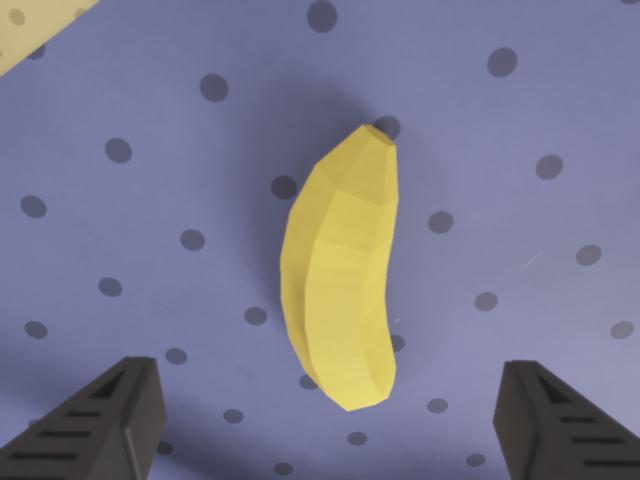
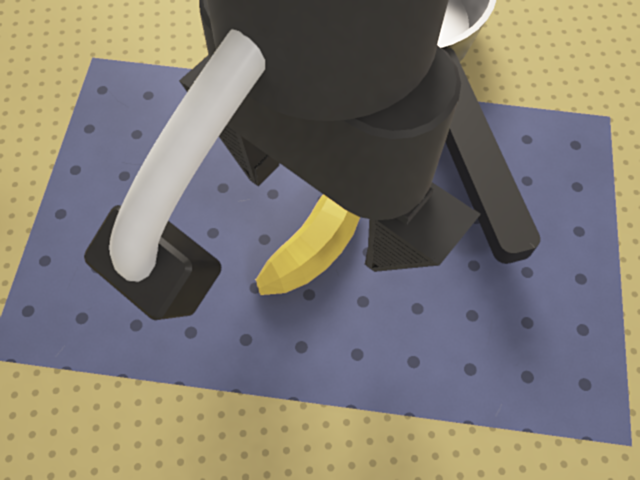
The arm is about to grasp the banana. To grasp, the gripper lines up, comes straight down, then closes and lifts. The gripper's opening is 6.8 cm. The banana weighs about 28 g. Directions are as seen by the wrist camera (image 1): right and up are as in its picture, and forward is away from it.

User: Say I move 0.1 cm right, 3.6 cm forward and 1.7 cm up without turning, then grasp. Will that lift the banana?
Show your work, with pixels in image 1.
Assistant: Open fingertips: (204, 288) and (458, 290)
Their height above the table: 0.8 cm
Way in: clear.
The fingers overlap it by 1.6 cm from their tips.
Width at the pads: 2.7 cm
Once gripped, the pads press on it head-on.
Weight: about 28 g
Center of mass: (342, 295), 0.2 cm horizontally from the middle of where it's gripped
The pads can hold that.
Answer: Yes

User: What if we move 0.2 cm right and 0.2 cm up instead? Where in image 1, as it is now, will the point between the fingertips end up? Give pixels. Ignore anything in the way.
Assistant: (337, 379)

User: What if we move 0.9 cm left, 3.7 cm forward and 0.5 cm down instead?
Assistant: (291, 370)

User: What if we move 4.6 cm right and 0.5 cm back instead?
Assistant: (566, 396)

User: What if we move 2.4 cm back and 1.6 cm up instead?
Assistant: (331, 328)

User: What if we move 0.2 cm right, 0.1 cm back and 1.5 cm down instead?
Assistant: (339, 467)

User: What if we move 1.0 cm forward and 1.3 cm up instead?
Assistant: (328, 318)

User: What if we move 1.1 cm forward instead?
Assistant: (328, 376)
